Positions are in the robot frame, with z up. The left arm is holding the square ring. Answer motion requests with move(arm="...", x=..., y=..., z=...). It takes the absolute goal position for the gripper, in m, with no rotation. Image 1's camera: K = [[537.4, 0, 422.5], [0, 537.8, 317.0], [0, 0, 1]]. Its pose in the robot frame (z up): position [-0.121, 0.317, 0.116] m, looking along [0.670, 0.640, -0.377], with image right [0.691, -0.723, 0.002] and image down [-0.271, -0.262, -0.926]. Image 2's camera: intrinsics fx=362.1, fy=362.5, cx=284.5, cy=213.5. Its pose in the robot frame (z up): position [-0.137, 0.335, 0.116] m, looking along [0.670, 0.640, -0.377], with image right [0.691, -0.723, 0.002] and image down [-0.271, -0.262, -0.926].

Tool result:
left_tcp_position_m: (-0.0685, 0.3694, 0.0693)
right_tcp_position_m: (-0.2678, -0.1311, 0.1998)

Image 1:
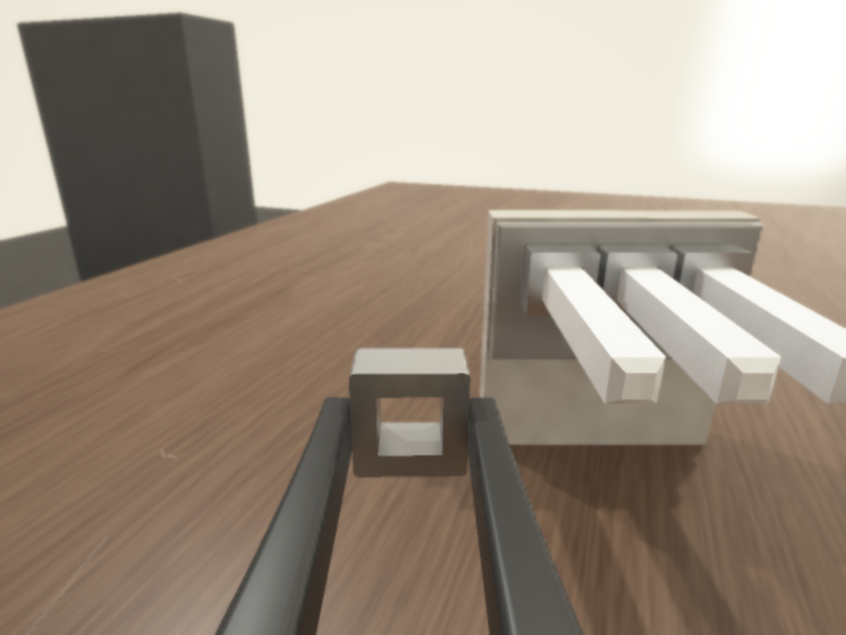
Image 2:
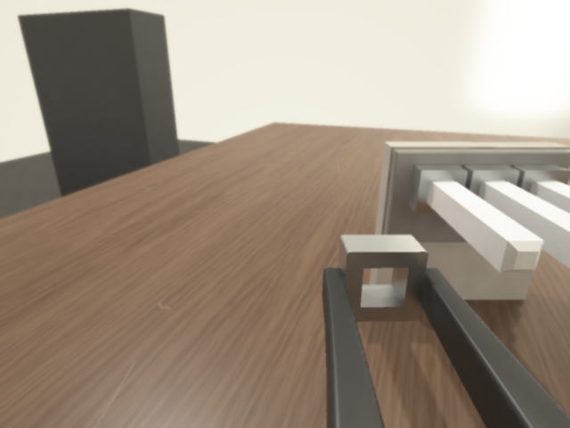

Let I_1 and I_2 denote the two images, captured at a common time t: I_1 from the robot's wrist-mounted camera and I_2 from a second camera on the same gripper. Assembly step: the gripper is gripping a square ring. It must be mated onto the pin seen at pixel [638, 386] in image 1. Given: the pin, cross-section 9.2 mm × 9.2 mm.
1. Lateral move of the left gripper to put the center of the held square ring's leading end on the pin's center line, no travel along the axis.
move(arm="left", x=-0.0414, y=0.3413, z=0.0703)
